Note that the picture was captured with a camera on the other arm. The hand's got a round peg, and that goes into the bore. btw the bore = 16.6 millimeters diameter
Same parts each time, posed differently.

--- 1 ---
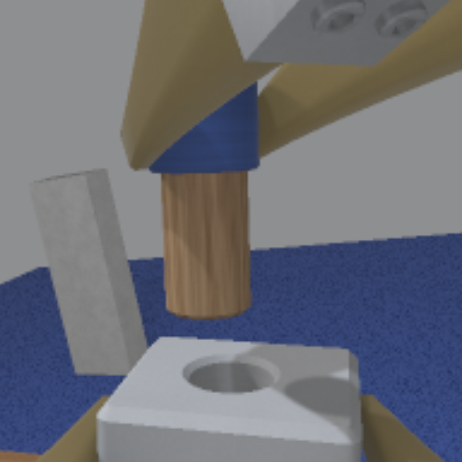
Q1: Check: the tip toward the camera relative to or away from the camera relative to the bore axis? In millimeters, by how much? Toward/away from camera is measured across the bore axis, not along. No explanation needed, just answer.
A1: toward, 3 mm
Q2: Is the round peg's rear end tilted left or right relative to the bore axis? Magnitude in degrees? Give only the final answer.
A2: left, 2°
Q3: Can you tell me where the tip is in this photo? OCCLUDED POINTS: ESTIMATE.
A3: (208, 309)
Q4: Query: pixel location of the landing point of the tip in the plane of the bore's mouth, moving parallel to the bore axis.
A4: (208, 378)

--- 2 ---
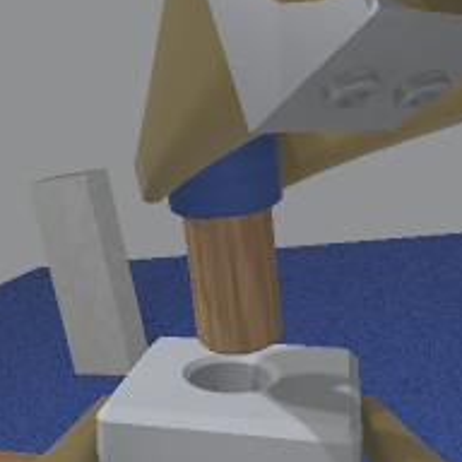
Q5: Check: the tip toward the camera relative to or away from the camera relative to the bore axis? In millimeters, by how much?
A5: toward, 3 mm
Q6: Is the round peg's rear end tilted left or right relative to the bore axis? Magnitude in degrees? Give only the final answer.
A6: left, 6°
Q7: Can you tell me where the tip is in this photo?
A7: (240, 337)
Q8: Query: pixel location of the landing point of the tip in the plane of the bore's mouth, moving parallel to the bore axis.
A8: (240, 379)

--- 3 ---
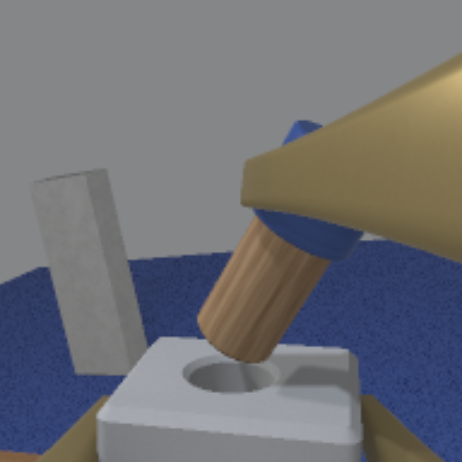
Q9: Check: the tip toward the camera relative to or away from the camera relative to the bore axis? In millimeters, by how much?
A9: 0 mm
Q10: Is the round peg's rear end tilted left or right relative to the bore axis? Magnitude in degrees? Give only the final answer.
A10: right, 27°
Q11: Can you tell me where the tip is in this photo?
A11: (232, 337)
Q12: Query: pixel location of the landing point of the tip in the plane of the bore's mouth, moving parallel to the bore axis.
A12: (232, 372)

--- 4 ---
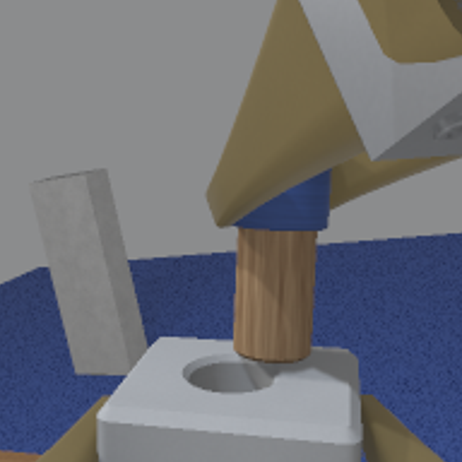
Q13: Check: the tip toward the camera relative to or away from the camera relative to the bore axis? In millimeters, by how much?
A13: away, 7 mm
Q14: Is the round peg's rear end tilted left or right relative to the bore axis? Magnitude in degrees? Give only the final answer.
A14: right, 2°
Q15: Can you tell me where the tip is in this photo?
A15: (271, 353)
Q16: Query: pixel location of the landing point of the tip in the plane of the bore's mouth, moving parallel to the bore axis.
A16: (271, 359)

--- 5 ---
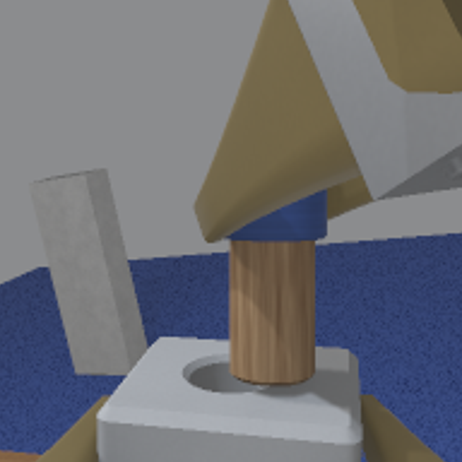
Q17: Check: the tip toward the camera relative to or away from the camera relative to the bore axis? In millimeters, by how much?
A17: toward, 4 mm
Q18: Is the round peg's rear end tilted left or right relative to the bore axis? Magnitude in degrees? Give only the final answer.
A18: 0°
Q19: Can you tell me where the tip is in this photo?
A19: (271, 375)
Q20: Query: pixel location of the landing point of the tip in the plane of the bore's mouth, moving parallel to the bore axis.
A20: (271, 381)
